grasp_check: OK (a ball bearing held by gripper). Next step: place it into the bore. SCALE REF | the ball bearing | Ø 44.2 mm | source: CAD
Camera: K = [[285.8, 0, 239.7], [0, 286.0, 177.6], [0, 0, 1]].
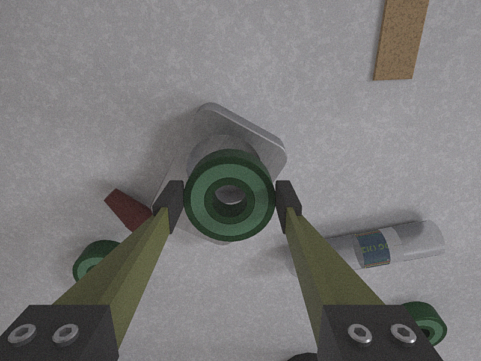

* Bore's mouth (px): (224, 170)
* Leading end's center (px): (230, 189)
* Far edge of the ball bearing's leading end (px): (226, 226)
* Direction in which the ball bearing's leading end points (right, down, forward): [0.00, -0.33, 0.94]
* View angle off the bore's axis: 25°
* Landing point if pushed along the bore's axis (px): (232, 171)
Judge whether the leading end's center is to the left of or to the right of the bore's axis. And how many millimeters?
Right, 5 mm
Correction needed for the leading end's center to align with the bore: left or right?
Left
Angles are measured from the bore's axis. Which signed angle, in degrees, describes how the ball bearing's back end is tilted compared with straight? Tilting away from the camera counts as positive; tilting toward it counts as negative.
-7°
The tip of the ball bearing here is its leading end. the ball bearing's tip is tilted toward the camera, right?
no
